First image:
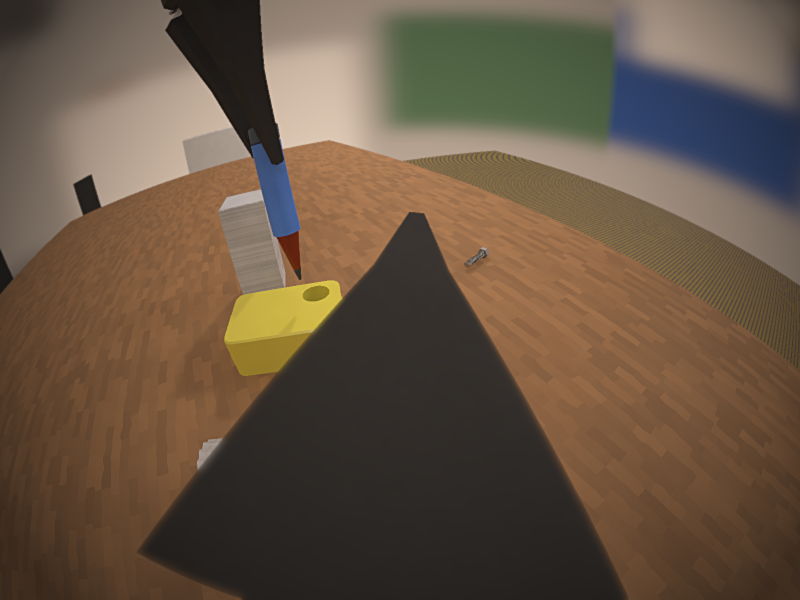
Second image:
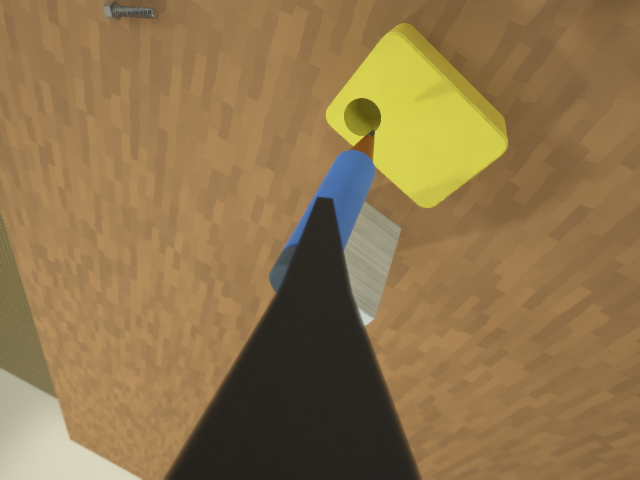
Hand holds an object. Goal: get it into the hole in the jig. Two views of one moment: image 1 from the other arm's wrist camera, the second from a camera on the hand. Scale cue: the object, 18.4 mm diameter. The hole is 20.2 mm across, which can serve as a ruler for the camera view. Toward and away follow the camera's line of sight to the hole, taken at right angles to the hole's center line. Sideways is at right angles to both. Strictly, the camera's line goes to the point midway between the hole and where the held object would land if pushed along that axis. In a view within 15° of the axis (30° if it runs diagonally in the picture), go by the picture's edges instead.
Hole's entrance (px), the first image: x=315, y=293
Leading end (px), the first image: x=300, y=279
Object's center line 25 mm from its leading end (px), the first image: x=290, y=245
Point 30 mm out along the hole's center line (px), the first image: x=308, y=256
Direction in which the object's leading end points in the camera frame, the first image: [0.12, 0.85, 0.51]
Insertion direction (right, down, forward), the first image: [0.03, 0.82, 0.57]
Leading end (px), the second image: x=372, y=131
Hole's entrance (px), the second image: x=362, y=117
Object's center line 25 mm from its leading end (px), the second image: x=360, y=157
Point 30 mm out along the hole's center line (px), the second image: x=346, y=138
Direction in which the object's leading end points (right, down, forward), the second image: [0.32, -0.65, 0.68]
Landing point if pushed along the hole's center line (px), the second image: x=379, y=120
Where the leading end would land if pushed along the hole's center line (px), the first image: x=304, y=299
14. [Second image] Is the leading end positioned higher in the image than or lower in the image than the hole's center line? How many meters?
0.0007 m lower
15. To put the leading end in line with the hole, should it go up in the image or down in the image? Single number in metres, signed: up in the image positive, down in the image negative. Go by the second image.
0.0007
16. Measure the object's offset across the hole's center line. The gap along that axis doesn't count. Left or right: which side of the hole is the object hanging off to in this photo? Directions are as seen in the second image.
right
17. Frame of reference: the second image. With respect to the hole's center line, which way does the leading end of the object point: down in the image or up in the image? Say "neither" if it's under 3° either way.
Up
